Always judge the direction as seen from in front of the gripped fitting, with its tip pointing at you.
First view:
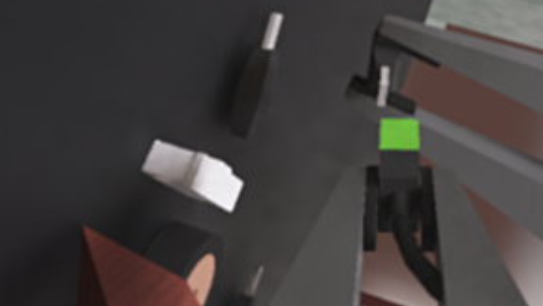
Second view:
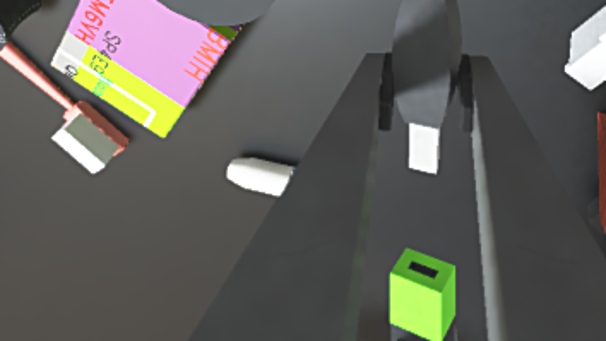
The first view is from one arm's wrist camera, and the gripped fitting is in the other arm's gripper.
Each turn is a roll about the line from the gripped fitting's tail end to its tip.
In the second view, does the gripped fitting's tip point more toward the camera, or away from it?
Away
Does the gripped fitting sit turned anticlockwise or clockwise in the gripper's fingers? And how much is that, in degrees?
17 degrees anticlockwise
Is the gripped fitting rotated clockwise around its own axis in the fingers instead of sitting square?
No
